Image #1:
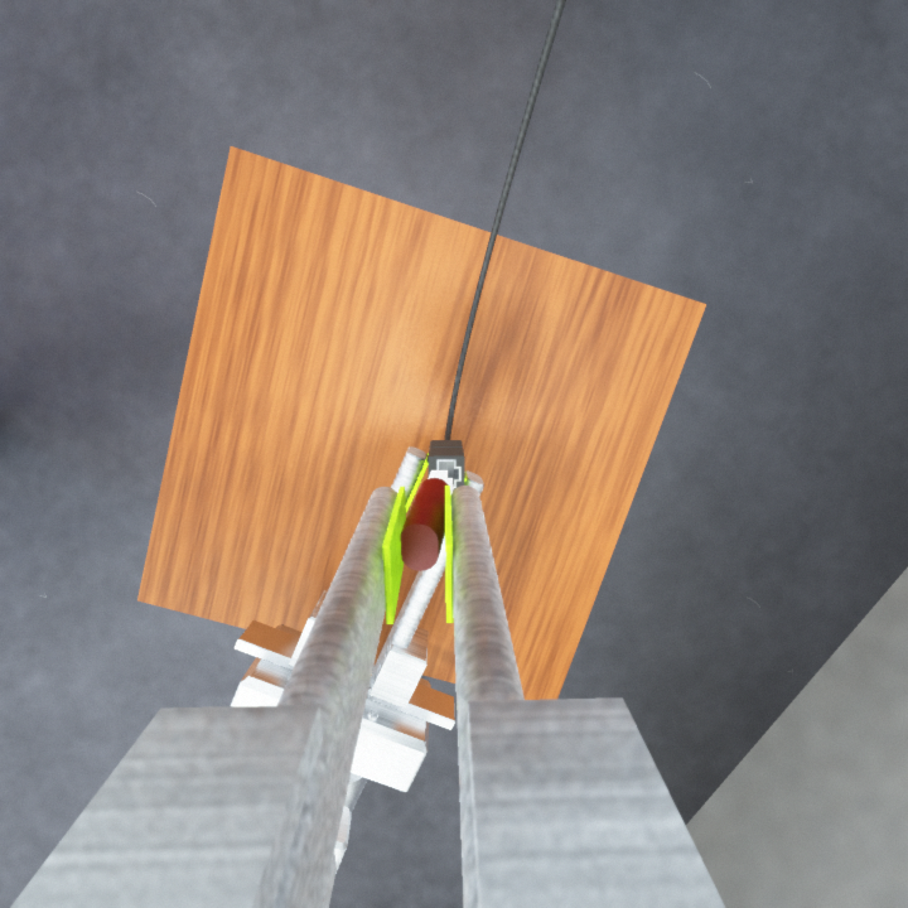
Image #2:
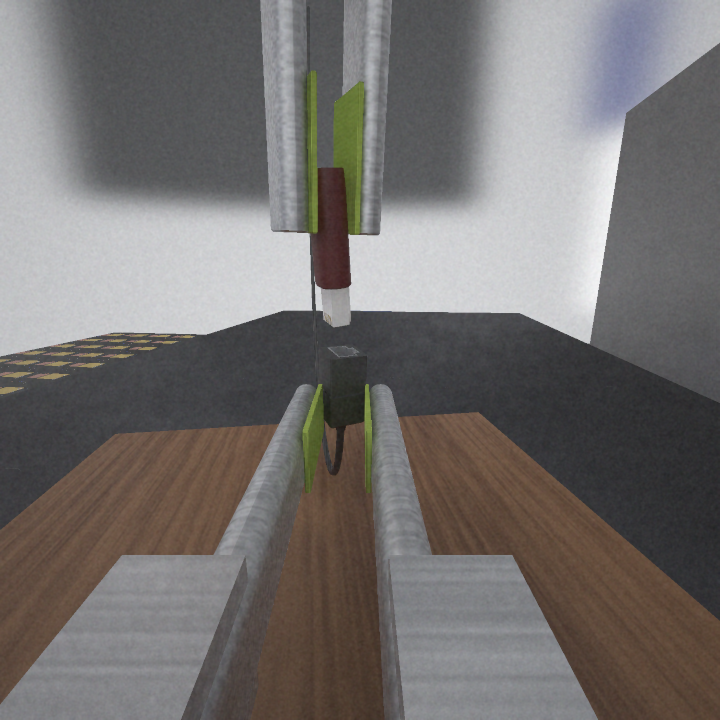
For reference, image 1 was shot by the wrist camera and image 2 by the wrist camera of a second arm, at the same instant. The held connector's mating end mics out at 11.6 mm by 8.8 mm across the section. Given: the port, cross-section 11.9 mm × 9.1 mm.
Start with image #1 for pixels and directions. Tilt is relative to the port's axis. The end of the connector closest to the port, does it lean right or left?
It leans right.

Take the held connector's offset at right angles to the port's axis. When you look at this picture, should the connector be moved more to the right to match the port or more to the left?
right

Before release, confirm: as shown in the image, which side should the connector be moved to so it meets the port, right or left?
Right

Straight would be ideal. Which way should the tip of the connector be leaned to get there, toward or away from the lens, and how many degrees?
Away from the lens, 2°

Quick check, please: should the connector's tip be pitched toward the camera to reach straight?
No
